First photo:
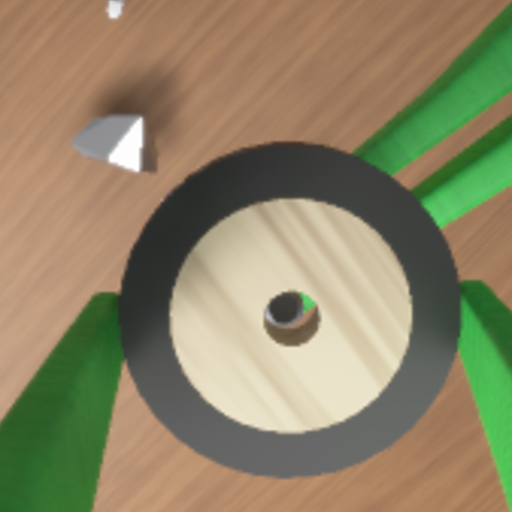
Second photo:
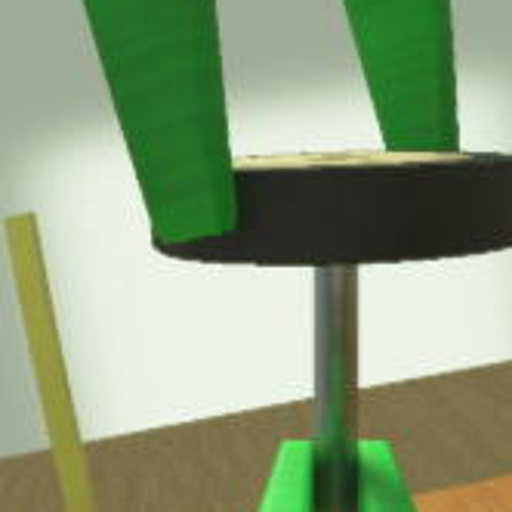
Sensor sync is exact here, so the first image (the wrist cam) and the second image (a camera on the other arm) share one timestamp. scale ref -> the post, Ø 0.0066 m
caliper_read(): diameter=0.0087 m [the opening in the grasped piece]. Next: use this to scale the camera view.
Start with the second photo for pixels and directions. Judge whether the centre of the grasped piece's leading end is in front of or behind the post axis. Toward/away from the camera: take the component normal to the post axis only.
In front
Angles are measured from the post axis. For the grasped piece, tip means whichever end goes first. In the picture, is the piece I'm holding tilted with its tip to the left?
No
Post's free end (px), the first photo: (283, 309)
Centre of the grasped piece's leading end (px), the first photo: (288, 302)
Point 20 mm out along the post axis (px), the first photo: (285, 338)
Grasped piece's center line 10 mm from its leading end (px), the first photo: (291, 317)
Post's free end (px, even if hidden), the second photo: (336, 244)
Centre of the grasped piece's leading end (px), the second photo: (341, 238)
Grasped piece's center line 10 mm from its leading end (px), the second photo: (338, 165)
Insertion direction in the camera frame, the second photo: [0.00, 0.94, 0.33]
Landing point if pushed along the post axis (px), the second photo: (341, 245)
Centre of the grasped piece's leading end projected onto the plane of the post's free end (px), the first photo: (288, 301)
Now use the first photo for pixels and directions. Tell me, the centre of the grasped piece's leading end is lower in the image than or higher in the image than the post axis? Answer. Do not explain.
Higher
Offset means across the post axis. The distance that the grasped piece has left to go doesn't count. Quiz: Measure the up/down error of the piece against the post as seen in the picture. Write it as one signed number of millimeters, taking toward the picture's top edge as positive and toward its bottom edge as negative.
+1 mm
